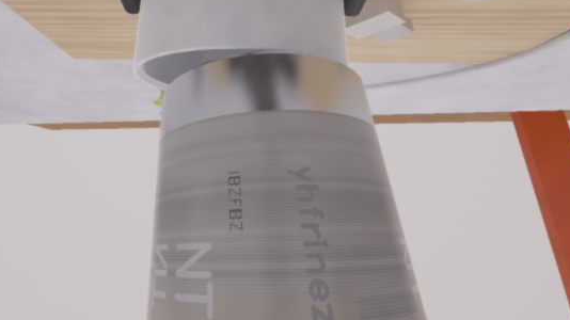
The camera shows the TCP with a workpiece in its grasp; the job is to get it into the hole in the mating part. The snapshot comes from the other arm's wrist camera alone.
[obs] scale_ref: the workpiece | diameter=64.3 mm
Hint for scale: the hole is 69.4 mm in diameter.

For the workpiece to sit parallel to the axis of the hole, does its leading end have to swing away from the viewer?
no
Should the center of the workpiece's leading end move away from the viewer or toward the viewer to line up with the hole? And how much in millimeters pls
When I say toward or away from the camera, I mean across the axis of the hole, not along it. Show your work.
Leading end at [260, 97], hole at [238, 81]
Gap along the axis ≈ 7.4 mm
Pushed straight in, it lands at [260, 75]
Its miss has a component of 5.7 px toward the viewer
Scale that way ≈ 0.67 px/mm
Offset = 5.7 / 0.67 = 8.5 mm
=> away, 8.5 mm
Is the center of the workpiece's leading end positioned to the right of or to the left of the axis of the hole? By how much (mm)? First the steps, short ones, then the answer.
Leading end at [260, 97], hole at [238, 81]
Gap along the axis ≈ 7.4 mm
Pushed straight in, it lands at [260, 75]
Its miss has a component of 21.2 px to the right
Scale that way ≈ 2.84 px/mm
Offset = 21.2 / 2.84 = 7.5 mm
=> right, 7.5 mm
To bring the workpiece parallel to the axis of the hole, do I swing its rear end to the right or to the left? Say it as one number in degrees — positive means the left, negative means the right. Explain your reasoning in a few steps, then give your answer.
Leading end at [260, 97]
50 mm back along its center line: [276, 277]
If it were straight, that would be at [260, 269]
The difference has a component of 13.7 px to the right
At about 3.72 px/mm, that's 13.7 / 3.72 = 3.7 mm
Its rear end leans asin(3.7 / 50) = 4° that way, so its leading end points to the left
=> +4
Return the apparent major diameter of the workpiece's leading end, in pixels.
186 px
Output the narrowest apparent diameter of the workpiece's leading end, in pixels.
74 px
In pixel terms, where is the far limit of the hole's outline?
[240, 98]
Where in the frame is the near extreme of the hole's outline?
[235, 51]
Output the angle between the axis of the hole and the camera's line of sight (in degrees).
77°
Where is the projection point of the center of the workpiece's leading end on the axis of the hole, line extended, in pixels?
[238, 101]
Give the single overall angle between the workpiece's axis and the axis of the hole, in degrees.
13°
